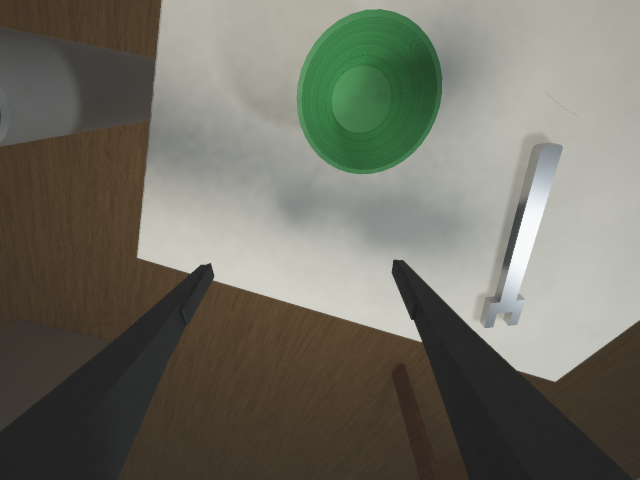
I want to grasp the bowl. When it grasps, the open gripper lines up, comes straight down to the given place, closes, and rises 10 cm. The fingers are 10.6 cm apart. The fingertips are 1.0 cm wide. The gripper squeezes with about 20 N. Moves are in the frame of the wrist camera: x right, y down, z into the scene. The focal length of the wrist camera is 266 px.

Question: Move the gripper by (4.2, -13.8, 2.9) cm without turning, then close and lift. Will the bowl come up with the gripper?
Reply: Yes
